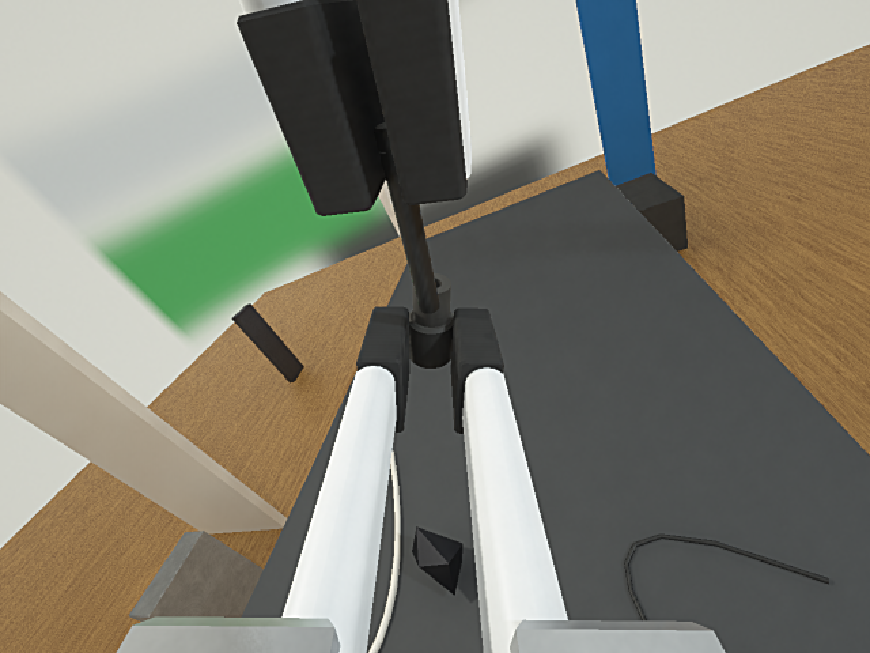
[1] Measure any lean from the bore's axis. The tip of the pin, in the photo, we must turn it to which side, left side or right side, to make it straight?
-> left
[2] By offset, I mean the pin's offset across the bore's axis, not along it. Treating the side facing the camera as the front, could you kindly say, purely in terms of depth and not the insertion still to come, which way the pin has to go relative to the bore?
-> Toward the back
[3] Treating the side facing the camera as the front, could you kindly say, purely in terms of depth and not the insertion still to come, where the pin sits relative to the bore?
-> In front of it
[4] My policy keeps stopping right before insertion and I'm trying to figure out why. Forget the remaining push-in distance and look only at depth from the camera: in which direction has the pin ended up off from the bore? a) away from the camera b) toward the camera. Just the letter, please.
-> b
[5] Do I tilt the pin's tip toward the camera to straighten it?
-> Yes.
